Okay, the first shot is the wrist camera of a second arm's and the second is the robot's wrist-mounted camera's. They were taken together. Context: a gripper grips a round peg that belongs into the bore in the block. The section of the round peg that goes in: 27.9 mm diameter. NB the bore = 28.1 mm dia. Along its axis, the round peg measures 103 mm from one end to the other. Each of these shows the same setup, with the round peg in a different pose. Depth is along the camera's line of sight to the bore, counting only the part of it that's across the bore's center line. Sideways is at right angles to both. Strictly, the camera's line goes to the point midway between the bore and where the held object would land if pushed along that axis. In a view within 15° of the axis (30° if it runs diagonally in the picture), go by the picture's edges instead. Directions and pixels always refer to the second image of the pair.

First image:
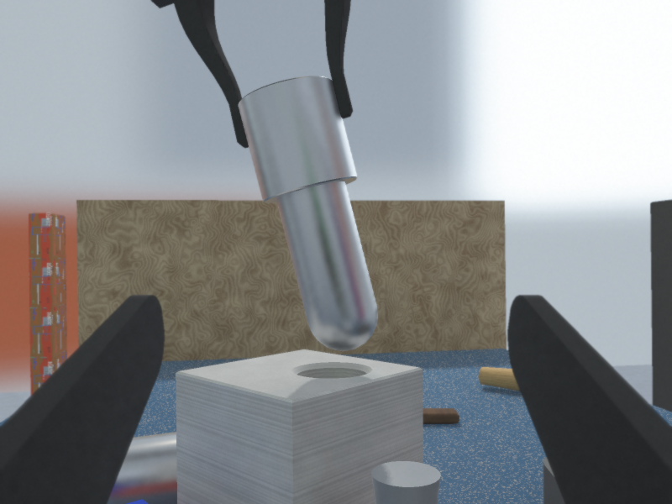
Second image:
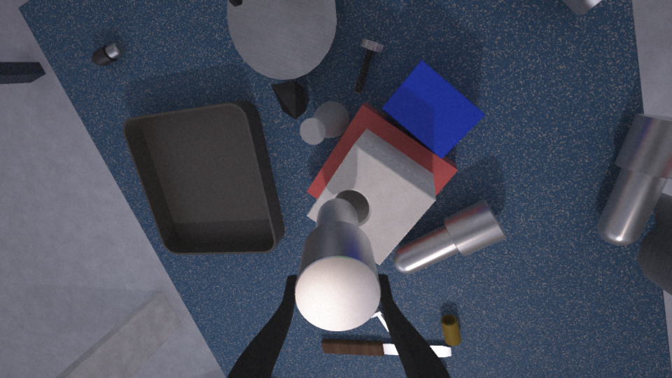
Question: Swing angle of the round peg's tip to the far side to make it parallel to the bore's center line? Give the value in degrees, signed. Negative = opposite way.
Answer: -9

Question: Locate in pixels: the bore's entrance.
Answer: [350, 208]

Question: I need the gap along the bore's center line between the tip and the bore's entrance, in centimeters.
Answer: 0.9

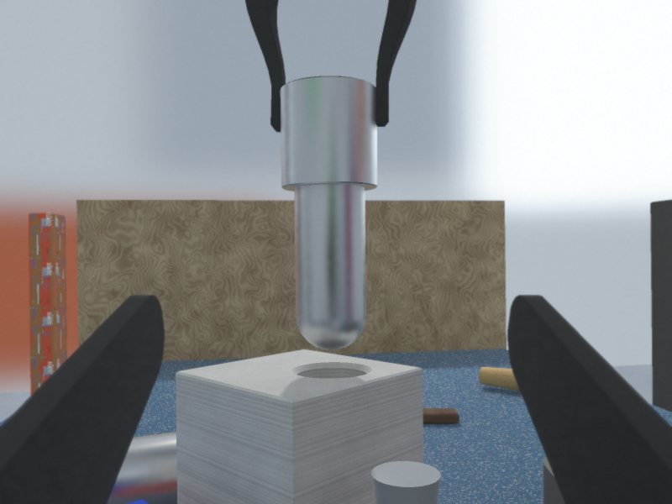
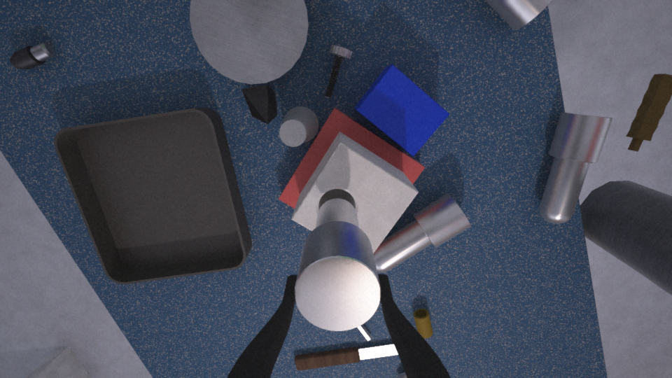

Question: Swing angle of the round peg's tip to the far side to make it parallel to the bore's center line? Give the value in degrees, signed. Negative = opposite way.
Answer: 0

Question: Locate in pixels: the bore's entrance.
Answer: [337, 207]

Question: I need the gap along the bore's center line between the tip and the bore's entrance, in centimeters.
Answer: 0.8
